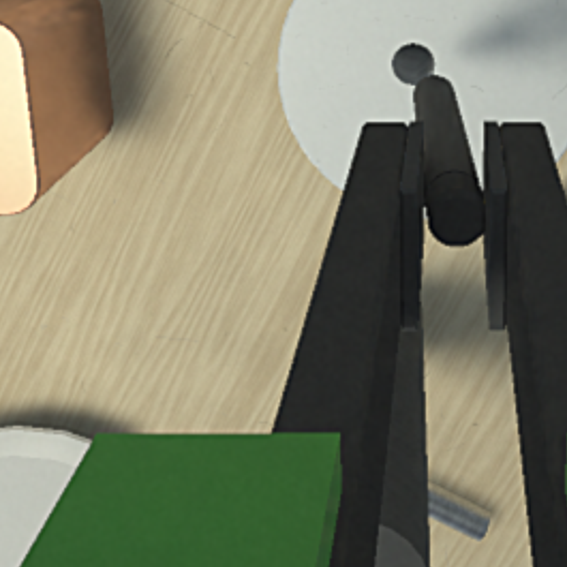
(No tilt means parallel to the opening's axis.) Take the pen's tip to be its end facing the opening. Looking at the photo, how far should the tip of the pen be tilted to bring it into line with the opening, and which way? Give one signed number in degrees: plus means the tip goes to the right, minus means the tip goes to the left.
3°
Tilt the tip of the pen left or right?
Right
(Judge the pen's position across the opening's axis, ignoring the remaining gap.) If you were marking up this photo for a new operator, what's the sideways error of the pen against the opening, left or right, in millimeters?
Right, 4 mm
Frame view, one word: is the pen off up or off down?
up
